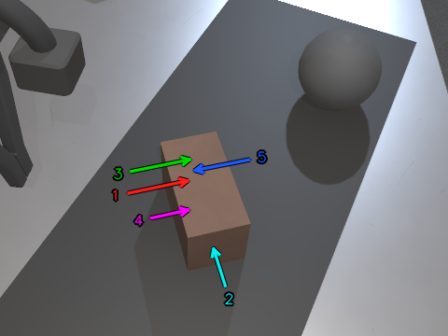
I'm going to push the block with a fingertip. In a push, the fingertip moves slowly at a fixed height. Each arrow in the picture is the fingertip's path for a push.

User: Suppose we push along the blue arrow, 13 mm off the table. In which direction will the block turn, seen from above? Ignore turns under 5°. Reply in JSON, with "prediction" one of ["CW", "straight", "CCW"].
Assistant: {"prediction": "CCW"}
